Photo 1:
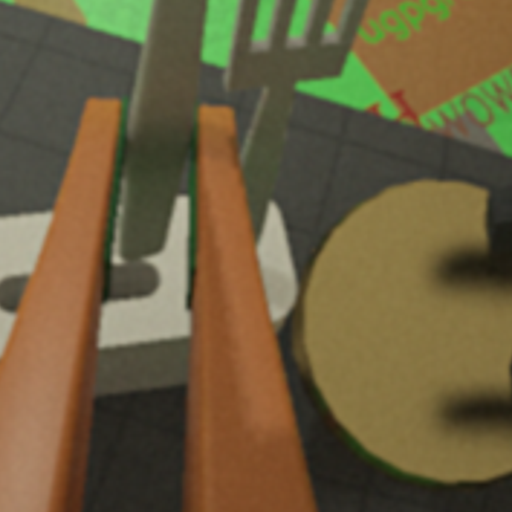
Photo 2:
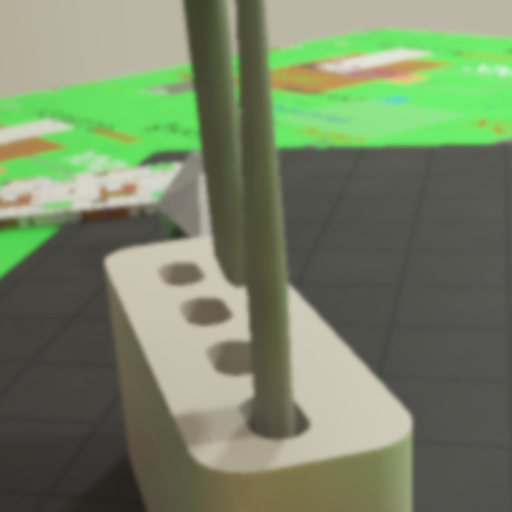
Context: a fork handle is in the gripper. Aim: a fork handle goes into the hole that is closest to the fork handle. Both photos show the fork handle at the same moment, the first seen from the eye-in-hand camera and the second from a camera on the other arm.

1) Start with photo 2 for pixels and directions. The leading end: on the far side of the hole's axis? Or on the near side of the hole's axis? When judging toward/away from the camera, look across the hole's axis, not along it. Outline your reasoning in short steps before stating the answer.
Photo 2: leading end at (236, 281), hole at (235, 357)
Photo 1: leading end at (140, 253), hole at (127, 280)
Let g be the gap along the axis, d the offset away from photo 2's camera, and s the offset to the right in photo 2
s ≈ 1.1 mm
In photo 2 it looks 13.1 mm out along the axis: 0.91 g + 0.42 d = 13.1
In photo 1 it looks 2.7 mm across the axis (right is positive): -1.0 d + 0.09 s = 2.7
Solving: g = 15.6 mm, d = -2.6 mm
Final answer: near side
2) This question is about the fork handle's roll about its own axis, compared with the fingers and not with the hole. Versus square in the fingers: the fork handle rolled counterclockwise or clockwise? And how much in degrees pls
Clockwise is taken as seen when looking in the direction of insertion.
19° counterclockwise
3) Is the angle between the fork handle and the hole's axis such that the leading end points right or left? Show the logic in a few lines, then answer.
Leading end at (236, 281)
30 mm back along its center line: (216, 108)
If it were straight, that would be at (223, 105)
The difference has a component of 7.2 px left
At about 6.26 px/mm, that's 7.2 / 6.26 = 1.2 mm
Its top leans asin(1.2 / 30) = 2° that way, so its leading end points right
Final answer: right
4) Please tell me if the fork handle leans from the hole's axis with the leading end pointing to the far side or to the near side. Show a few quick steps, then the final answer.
If it were straight, the fork handle would be seen about 70° from end-on
It's seen about 67° from end-on
Its top leans 70 - 67 = 3° to the near side, so its leading end points to the far side
Final answer: far side
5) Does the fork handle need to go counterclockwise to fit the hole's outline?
No
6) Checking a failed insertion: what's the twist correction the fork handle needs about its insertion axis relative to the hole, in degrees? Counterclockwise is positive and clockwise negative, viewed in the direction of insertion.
-7°
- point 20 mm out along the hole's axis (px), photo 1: (127, 250)
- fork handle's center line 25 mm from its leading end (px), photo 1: (146, 212)
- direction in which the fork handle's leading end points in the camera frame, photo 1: [-0.06, 0.51, 0.86]
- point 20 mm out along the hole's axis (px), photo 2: (227, 252)
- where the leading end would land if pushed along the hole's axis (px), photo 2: (242, 363)
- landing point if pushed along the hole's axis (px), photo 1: (139, 277)
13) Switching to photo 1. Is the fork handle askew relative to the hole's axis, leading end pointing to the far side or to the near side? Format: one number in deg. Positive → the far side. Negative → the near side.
2
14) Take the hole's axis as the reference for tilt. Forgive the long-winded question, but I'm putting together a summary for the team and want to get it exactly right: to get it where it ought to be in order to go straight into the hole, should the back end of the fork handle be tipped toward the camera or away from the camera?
Away
